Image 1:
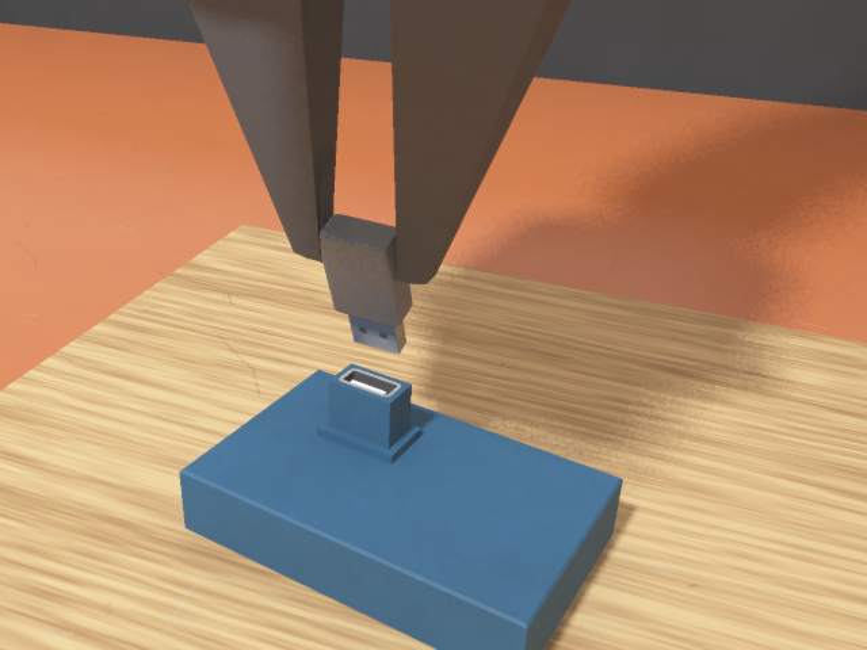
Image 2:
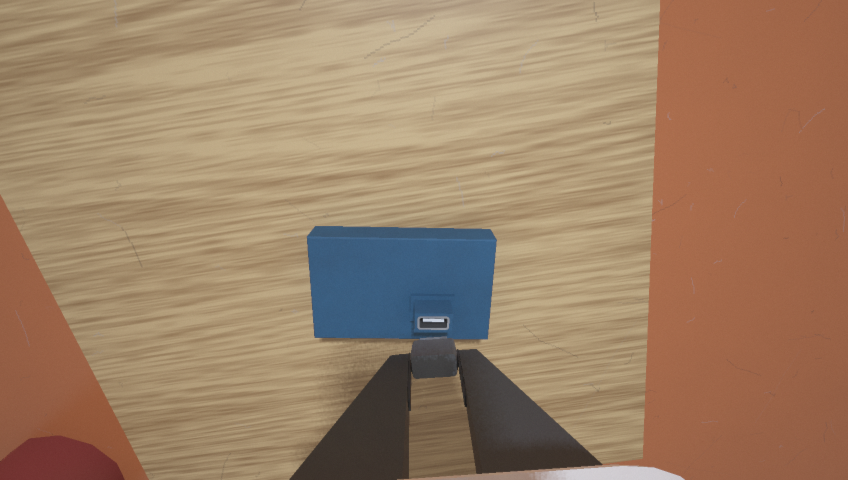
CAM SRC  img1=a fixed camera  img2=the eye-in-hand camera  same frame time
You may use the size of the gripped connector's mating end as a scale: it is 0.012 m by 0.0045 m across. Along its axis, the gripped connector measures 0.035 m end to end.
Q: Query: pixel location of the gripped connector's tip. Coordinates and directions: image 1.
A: (380, 342)
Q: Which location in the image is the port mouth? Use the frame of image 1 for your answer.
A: (370, 382)
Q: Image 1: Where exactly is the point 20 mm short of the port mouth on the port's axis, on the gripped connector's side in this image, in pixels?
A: (371, 308)
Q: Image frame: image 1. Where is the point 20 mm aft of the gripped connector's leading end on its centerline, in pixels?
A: (368, 282)
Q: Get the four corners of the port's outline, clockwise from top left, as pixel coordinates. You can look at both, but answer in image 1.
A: (342, 379), (354, 370), (398, 385), (386, 395)
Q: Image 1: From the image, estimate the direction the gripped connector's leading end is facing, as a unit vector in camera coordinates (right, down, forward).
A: [0.09, 0.67, 0.74]
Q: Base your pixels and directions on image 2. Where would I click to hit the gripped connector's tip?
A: (433, 342)
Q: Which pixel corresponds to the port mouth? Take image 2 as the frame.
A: (433, 323)
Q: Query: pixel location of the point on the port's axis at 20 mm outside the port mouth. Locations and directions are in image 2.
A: (435, 349)
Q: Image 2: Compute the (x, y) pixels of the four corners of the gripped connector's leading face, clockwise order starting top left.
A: (419, 338), (447, 336), (447, 346), (420, 348)
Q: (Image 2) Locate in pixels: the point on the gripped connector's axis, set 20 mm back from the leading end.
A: (434, 354)
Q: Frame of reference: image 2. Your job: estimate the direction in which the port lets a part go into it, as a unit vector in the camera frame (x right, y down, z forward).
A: [-0.02, -0.33, 0.94]
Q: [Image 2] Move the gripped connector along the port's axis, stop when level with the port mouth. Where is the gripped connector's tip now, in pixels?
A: (432, 330)
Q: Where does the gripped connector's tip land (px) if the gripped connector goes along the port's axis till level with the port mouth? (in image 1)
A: (379, 375)
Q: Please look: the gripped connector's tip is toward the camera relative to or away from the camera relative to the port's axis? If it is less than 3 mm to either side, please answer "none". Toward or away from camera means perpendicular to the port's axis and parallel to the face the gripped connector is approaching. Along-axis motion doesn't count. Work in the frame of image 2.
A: away
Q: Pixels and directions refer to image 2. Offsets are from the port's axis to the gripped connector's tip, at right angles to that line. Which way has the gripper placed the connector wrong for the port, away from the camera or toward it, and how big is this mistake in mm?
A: Away from the camera, 4 mm.
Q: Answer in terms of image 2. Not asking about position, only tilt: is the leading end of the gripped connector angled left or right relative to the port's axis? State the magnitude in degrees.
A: 1° right
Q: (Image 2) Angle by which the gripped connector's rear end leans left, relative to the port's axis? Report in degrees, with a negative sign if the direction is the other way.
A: +1
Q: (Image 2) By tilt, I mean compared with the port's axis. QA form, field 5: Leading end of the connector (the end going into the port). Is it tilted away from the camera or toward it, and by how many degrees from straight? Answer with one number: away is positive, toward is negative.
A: 20°
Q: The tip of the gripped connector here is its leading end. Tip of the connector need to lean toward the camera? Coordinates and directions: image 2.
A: Yes
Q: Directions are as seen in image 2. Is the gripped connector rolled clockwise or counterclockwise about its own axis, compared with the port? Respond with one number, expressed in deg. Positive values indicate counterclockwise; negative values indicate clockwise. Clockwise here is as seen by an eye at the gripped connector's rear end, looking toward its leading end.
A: +5
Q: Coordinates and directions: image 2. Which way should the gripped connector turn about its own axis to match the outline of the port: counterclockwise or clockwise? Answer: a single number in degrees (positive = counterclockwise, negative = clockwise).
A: -5
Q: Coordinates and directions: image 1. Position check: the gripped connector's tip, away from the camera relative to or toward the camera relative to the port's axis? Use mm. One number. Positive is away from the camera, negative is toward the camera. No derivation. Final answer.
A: +3
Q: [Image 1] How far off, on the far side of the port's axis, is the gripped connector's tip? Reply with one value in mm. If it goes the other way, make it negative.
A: +3
